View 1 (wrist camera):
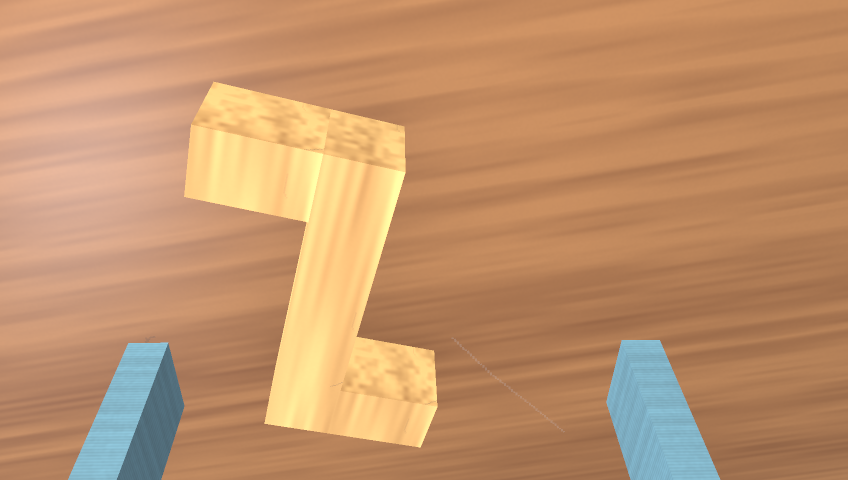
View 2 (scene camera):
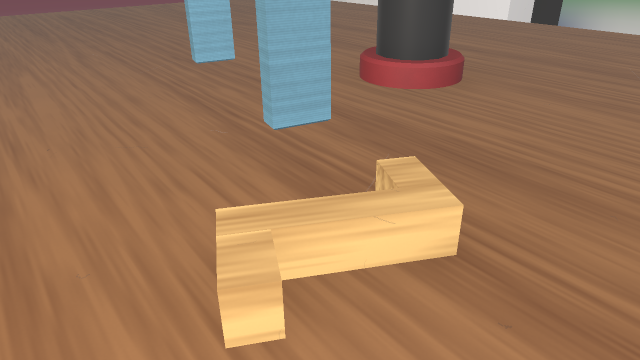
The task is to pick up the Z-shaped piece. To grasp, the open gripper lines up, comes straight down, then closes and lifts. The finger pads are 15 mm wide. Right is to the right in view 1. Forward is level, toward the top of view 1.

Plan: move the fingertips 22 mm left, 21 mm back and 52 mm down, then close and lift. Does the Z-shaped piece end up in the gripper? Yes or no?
Yes
